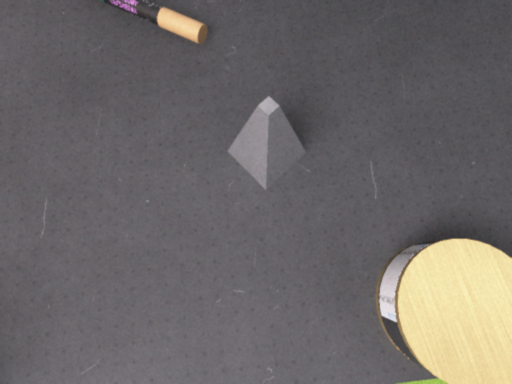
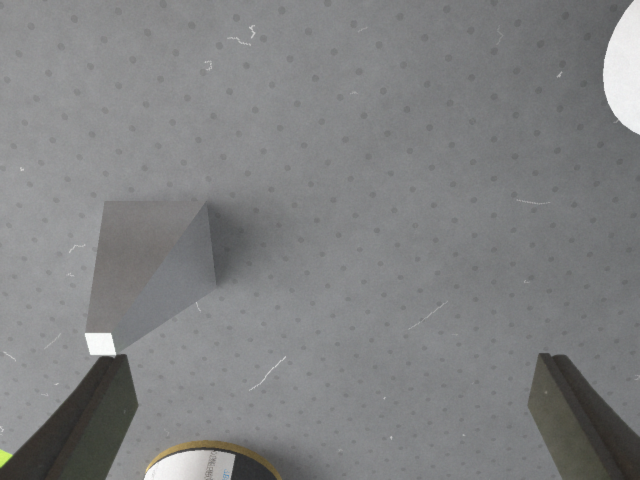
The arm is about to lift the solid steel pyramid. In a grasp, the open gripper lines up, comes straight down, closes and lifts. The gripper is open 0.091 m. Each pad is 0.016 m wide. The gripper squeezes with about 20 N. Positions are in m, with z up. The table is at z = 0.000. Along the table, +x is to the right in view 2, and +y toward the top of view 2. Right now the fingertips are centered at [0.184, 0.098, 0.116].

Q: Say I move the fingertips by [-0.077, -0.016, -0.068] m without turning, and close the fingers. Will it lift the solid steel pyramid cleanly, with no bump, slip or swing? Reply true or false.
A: true

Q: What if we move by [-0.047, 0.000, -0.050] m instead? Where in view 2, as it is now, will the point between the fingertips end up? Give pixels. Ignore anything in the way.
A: [182, 269]

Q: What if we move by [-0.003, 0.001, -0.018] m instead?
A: [319, 329]

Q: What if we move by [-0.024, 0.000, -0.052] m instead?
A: [255, 267]

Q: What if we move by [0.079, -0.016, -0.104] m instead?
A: [515, 241]

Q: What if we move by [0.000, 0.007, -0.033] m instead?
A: [330, 277]

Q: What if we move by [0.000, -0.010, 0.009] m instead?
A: [331, 444]

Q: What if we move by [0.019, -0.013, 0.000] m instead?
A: [408, 422]
